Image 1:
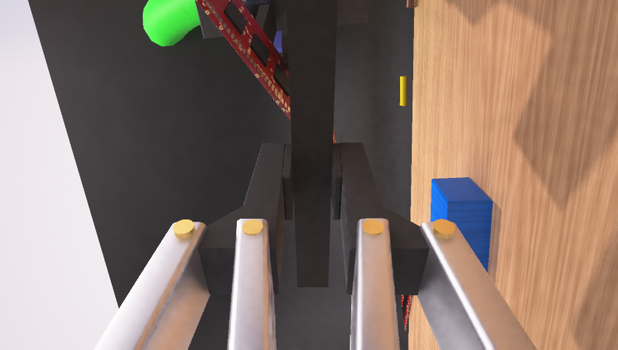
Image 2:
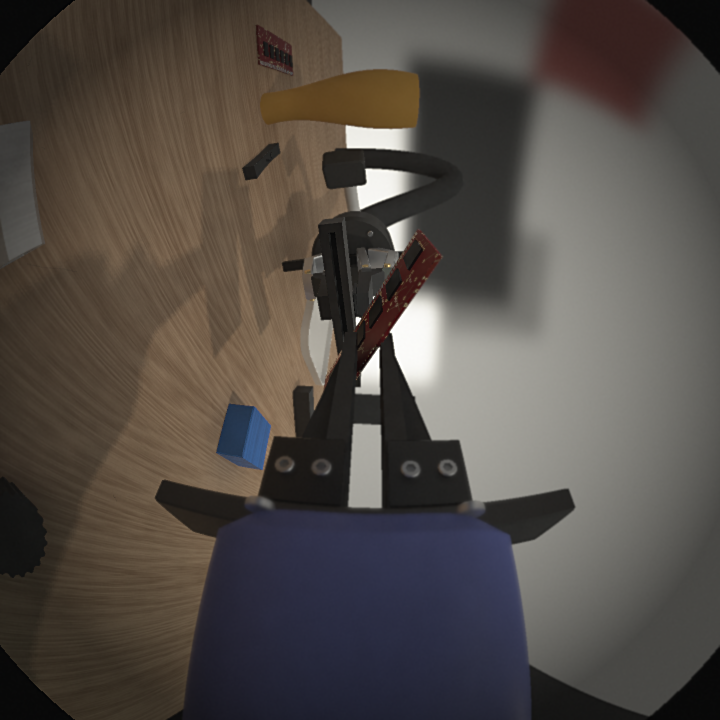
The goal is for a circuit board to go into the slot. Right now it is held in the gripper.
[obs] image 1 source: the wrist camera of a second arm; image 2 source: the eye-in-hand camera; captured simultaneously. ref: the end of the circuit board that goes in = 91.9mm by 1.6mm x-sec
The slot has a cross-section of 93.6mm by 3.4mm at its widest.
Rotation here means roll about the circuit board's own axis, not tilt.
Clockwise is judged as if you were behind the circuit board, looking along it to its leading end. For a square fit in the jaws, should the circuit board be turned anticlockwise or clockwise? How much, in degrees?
anticlockwise, 28°
